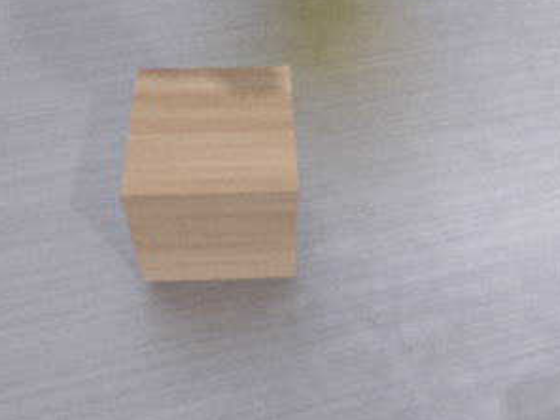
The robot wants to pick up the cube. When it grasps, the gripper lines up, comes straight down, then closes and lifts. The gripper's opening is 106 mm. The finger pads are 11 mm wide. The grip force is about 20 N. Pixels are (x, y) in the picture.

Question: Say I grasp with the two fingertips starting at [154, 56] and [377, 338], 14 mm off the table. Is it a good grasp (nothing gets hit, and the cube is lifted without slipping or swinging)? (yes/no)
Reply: yes
